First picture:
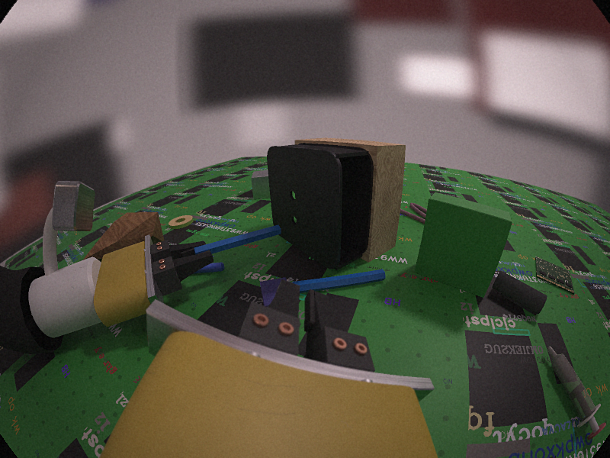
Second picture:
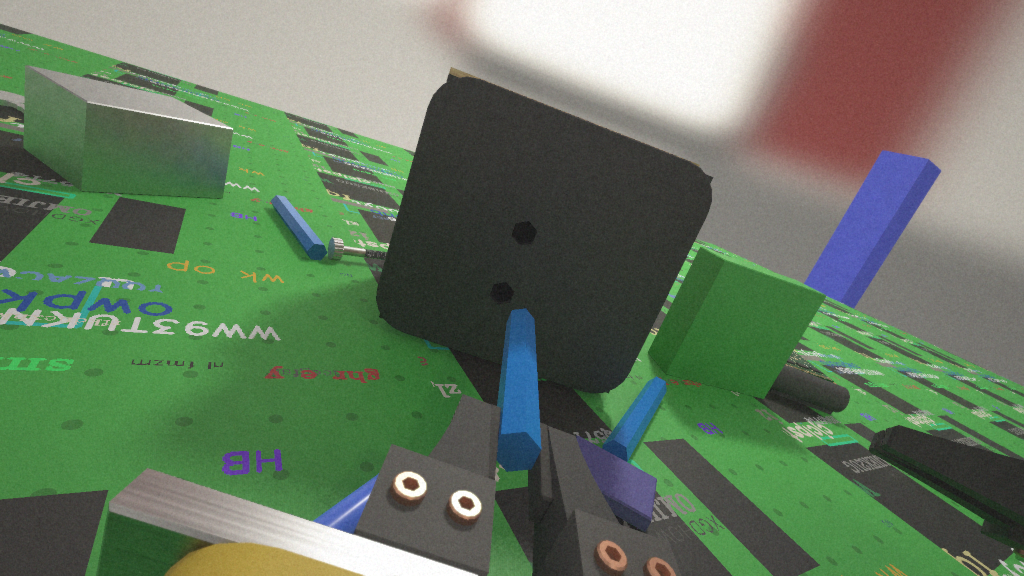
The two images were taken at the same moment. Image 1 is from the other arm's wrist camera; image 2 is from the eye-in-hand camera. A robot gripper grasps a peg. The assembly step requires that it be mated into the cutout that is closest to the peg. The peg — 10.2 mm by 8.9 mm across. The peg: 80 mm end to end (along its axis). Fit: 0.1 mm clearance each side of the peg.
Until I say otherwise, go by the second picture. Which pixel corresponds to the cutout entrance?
(502, 293)

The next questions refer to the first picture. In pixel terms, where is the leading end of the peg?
(278, 229)

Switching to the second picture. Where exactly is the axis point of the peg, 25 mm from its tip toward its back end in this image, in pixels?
(519, 347)

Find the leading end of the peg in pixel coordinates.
(520, 320)

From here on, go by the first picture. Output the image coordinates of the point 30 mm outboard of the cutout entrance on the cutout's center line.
(268, 229)

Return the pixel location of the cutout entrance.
(294, 220)

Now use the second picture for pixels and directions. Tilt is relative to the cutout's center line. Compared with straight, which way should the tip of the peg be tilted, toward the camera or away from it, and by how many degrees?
Toward the camera, 3°

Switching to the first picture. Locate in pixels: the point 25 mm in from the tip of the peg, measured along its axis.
(254, 236)

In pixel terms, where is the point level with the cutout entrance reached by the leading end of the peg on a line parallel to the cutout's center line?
(298, 222)

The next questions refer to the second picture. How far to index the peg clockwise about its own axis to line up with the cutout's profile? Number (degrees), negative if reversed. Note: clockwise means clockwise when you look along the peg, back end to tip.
-3

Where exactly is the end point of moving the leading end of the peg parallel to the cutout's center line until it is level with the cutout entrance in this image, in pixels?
(520, 299)

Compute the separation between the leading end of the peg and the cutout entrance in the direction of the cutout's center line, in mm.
23

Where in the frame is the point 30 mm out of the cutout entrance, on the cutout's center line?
(498, 320)

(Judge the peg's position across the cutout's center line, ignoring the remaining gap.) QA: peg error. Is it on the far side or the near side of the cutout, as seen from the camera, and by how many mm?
Far side, 2 mm

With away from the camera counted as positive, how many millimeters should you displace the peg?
-2 mm
